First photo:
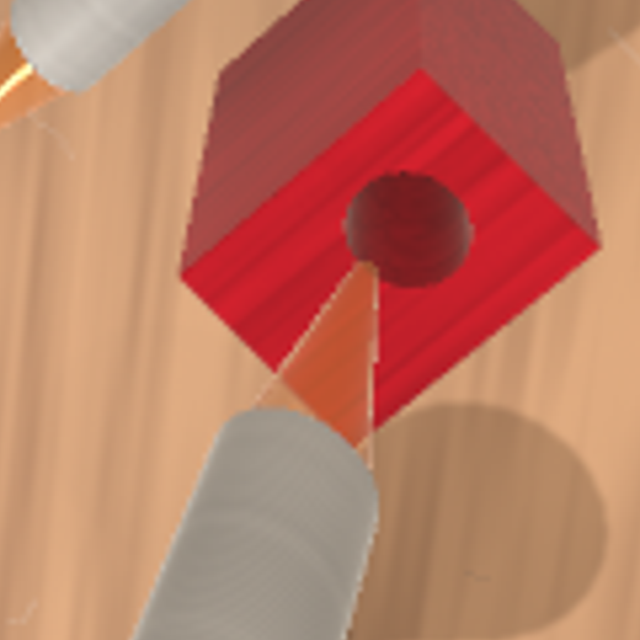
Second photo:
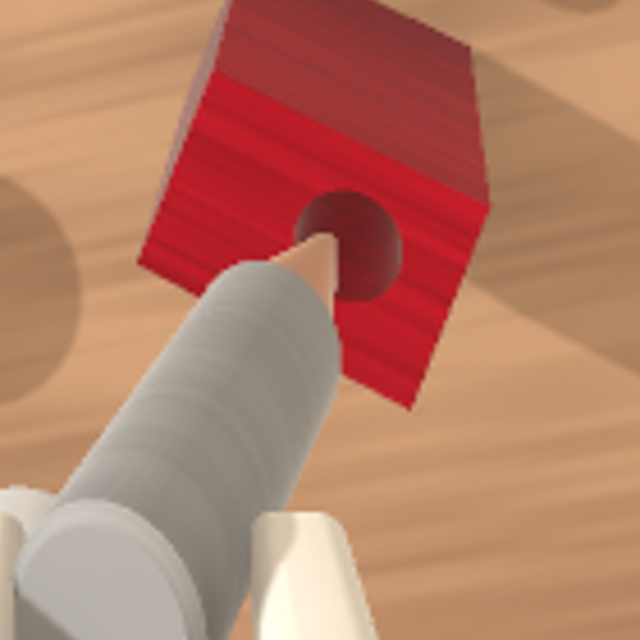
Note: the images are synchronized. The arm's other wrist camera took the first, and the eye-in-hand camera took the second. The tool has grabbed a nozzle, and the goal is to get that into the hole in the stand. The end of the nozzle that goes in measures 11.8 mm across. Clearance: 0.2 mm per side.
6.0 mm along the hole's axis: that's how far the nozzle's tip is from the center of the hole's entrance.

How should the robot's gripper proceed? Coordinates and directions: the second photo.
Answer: Tilt the nozzle's rear end 10° right and 9° away from the camera, pivoting on its tip. Shift the nozzle 2.4 mm right and 3.1 mm away from the camera. Then guide it straight in.
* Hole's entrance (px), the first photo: [407, 230]
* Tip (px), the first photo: [366, 271]
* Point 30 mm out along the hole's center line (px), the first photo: [412, 454]
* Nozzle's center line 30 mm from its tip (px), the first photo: [277, 530]
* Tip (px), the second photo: [326, 244]
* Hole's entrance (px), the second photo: [348, 246]
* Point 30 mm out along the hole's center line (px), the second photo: [338, 434]
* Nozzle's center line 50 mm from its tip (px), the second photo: [186, 486]
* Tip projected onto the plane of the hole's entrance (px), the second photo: [328, 213]
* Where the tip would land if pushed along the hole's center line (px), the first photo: [367, 233]
